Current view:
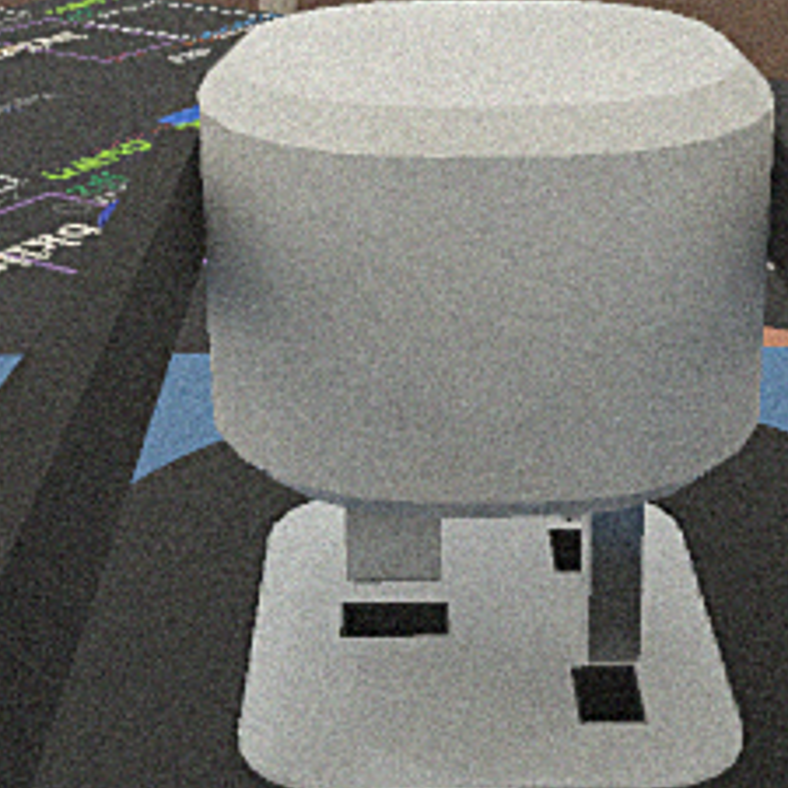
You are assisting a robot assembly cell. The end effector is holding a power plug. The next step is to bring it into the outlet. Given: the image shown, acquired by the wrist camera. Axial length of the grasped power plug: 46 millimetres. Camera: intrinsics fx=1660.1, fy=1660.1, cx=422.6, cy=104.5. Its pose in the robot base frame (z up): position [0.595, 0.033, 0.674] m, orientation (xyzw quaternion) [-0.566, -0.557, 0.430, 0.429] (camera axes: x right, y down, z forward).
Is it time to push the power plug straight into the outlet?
Yes. It's lined up and straight, so guide it straight in.
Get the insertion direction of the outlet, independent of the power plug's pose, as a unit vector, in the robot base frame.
[0.00, 0.00, -1.00]
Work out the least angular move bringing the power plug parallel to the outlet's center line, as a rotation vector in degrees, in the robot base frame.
[0, 0, 0]
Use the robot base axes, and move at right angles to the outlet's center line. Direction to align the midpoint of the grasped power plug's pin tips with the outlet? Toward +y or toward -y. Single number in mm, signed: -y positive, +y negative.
0.0
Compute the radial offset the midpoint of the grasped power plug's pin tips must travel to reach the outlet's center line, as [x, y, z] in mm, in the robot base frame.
[0.0, 0.0, 0.0]
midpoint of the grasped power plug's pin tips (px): (482, 571)
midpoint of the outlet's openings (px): (482, 618)
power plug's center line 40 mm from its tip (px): (482, 119)
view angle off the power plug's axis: 59 degrees
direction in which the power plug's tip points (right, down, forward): [0.01, 0.96, 0.26]
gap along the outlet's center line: 4.5 mm
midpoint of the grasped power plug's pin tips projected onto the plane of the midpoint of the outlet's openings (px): (482, 618)
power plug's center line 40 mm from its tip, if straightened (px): (482, 119)
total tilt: 0 degrees
